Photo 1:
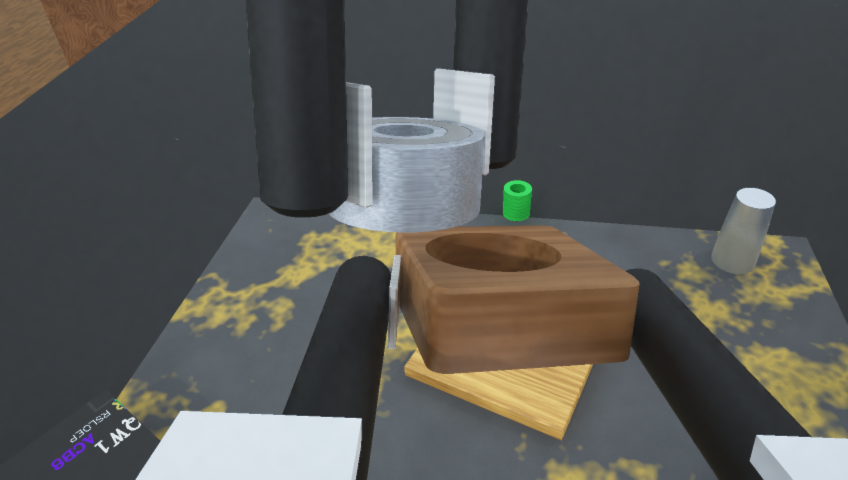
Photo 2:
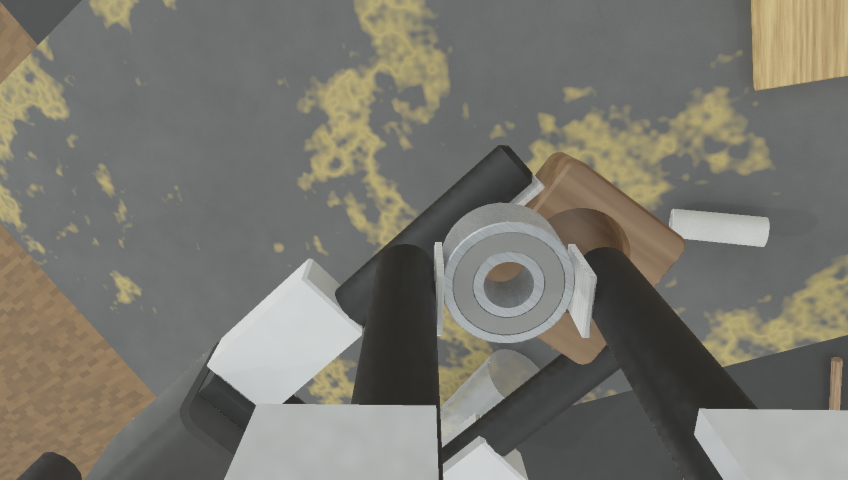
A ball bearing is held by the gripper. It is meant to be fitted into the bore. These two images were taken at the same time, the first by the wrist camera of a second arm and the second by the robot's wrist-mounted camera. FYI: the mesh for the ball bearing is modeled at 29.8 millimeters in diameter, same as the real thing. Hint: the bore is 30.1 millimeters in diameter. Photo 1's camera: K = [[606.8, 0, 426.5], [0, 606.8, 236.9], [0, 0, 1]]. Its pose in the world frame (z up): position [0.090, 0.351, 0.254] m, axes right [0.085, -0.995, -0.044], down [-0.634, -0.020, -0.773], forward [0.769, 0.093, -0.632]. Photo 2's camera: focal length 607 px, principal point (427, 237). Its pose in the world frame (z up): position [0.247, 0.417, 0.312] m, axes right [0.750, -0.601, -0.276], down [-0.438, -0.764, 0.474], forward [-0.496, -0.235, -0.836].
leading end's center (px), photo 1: (403, 206)
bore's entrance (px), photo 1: (492, 250)
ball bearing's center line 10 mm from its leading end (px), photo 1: (403, 155)
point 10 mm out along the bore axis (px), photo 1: (495, 206)
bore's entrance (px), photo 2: (576, 261)
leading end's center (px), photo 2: (500, 260)
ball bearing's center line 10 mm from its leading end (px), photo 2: (506, 276)
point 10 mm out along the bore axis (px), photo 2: (589, 274)
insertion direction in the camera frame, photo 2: [-0.08, -0.28, 0.96]
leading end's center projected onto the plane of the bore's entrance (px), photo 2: (491, 245)
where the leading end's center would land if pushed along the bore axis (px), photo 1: (401, 266)
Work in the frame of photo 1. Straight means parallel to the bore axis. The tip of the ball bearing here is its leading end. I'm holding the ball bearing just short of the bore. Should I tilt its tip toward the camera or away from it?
Toward the camera.
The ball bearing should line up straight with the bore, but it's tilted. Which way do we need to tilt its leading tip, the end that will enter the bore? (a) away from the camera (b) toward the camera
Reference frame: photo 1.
b
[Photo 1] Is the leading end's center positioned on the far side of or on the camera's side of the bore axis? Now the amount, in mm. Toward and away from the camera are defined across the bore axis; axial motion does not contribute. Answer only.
camera's side, 14.9 mm
